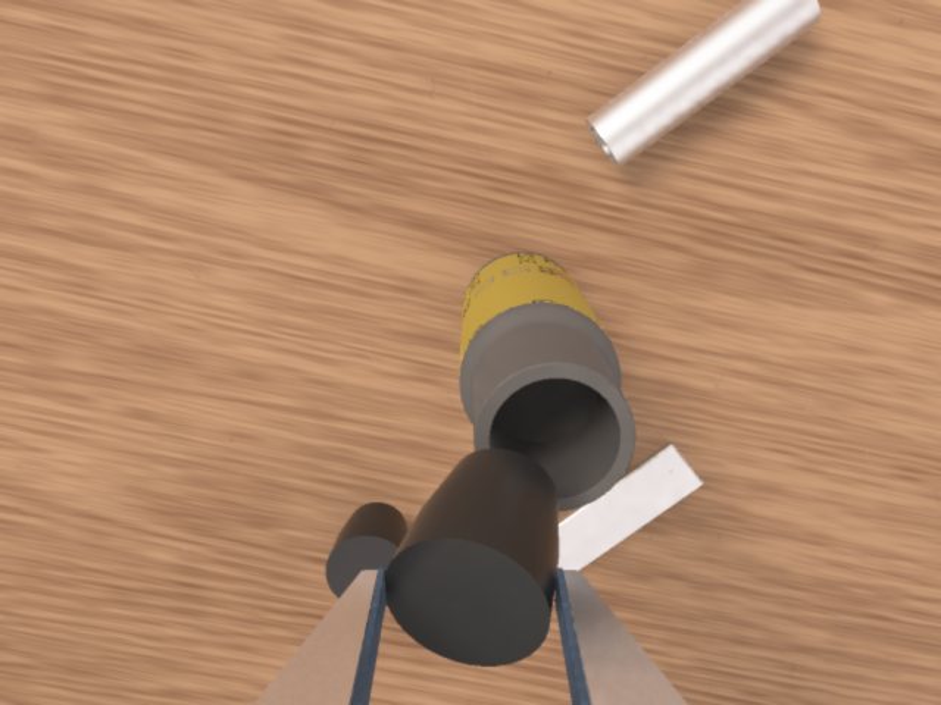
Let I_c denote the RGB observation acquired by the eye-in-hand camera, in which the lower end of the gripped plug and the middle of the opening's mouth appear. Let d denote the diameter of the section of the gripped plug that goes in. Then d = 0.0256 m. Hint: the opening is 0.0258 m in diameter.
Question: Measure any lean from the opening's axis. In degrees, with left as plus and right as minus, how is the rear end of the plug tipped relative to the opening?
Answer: +16°

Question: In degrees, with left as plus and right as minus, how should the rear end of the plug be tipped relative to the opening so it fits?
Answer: -16°

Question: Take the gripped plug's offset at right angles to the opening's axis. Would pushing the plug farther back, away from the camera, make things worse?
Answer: Yes

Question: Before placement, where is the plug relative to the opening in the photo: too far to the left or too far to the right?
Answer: It's too far to the left.

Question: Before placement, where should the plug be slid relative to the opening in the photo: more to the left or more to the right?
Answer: It should be slid more to the right.

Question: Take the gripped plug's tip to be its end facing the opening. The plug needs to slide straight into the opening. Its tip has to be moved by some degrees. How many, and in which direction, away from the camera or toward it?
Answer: 9 degrees, away from the camera.

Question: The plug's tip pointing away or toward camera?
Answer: toward

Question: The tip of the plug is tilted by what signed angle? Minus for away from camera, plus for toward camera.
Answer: +9°
